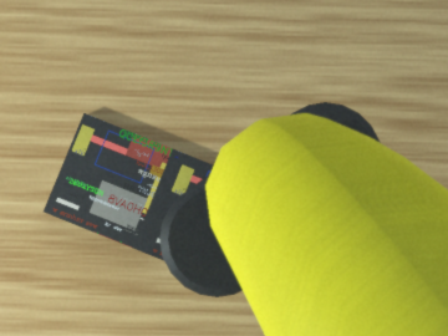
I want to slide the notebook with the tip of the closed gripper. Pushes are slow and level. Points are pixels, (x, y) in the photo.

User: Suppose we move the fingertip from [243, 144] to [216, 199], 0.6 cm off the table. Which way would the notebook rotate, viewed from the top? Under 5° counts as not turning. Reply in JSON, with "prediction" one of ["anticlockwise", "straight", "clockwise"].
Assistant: {"prediction": "clockwise"}
